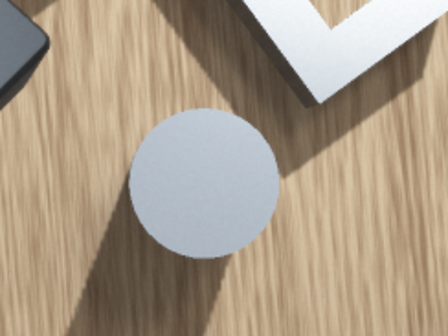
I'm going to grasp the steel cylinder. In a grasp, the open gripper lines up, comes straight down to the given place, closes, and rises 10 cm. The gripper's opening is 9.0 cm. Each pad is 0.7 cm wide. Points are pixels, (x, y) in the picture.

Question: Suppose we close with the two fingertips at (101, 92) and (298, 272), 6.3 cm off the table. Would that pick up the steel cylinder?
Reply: Yes
